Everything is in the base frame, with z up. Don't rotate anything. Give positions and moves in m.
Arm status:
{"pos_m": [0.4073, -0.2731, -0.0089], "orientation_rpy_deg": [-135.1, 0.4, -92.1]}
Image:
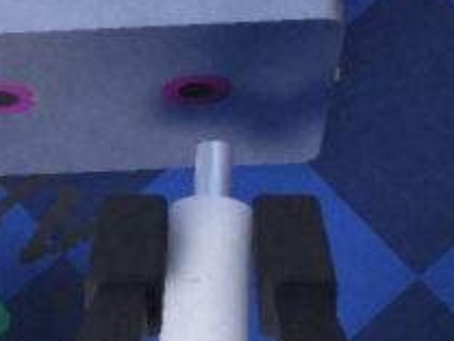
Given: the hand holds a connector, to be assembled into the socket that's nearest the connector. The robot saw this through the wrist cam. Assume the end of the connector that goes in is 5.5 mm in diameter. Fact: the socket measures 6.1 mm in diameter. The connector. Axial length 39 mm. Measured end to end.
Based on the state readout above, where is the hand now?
[0.4073, -0.2731, -0.0089]
